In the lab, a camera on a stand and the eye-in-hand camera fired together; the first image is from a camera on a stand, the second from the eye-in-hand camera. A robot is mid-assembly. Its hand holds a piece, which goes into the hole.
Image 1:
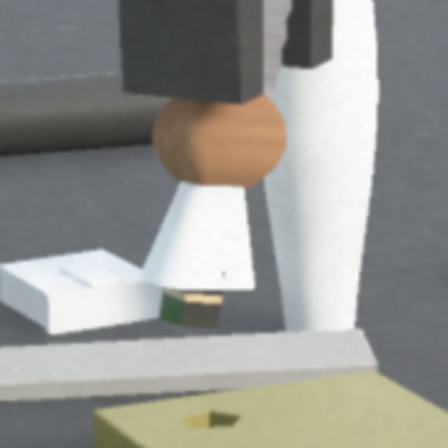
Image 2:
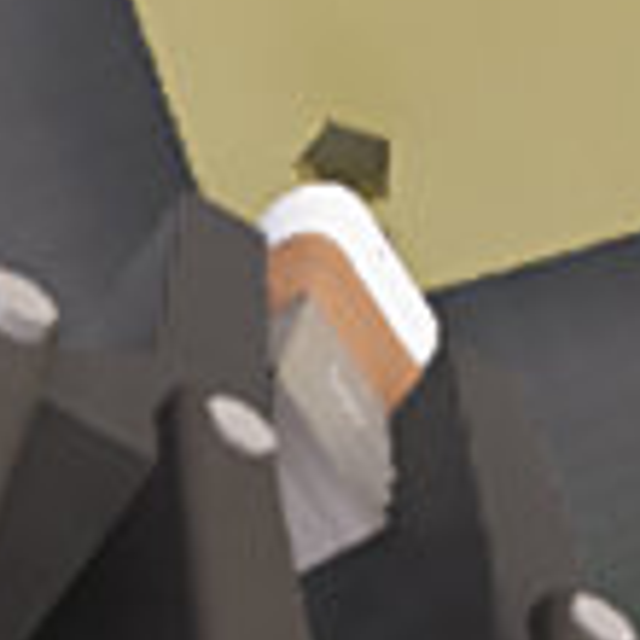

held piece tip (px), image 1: x=190, y=322
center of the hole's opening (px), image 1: x=211, y=419
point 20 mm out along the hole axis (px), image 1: x=208, y=305
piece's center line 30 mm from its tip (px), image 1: x=218, y=144
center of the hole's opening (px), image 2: x=344, y=169
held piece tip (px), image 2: x=352, y=269
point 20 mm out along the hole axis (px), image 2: x=341, y=250
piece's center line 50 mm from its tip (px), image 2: x=297, y=432
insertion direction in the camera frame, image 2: [0.04, -0.21, 0.98]
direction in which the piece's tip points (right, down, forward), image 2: [0.11, -0.03, 0.99]
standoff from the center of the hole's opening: 17.5 mm
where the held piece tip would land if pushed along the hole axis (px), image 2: x=354, y=197
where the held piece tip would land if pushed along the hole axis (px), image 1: x=192, y=422

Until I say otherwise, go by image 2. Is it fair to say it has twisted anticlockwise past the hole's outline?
Yes

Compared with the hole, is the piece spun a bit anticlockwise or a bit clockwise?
anticlockwise

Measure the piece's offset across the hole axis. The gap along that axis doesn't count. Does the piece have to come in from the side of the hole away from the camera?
Yes

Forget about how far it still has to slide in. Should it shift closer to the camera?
Yes

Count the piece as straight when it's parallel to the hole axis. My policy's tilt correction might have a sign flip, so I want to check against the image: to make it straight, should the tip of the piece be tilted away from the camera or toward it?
The tip should be tilted toward the camera.

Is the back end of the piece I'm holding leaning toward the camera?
Yes.

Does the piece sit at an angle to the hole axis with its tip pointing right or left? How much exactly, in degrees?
right, 4.3°

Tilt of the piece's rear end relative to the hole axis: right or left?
left
